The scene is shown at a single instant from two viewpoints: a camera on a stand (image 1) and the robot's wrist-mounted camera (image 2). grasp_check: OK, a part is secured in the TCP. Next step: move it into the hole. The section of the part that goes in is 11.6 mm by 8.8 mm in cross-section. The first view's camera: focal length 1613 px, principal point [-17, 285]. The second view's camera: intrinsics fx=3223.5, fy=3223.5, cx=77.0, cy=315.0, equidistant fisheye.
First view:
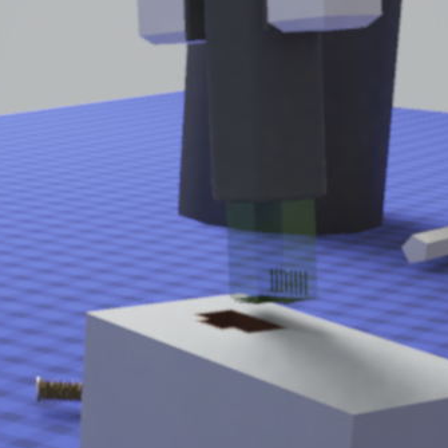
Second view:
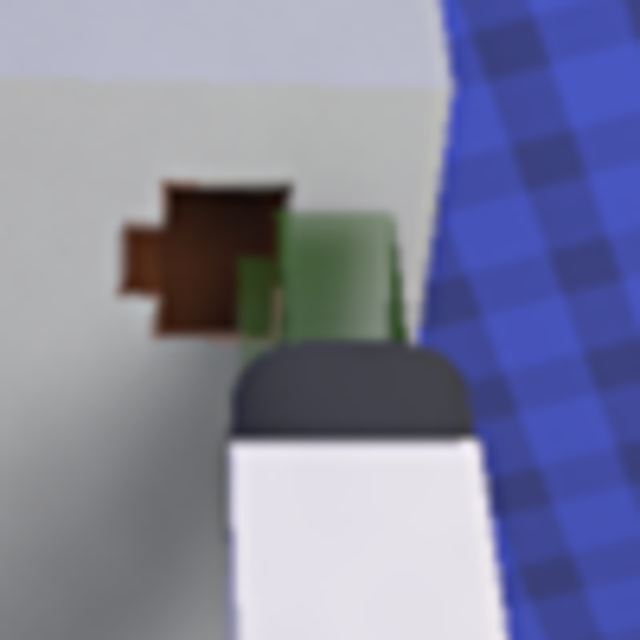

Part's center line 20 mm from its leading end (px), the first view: [267, 163]
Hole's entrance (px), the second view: [220, 262]

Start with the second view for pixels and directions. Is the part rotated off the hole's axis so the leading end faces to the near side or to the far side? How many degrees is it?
8° to the far side

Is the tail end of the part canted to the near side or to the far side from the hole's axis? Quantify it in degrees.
8° to the near side
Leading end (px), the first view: [273, 299]
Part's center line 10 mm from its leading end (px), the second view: [342, 392]
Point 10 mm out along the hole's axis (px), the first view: [244, 254]

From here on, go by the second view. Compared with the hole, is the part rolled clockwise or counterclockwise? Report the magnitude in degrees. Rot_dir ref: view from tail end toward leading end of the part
3° counterclockwise

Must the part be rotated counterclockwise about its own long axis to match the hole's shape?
No
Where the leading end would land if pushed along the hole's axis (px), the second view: [330, 261]
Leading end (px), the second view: [333, 291]
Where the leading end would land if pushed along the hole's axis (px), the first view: [272, 316]
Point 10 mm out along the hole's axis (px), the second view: [226, 381]
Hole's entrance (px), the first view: [239, 321]
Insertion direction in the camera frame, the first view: [-0.03, 0.97, 0.22]
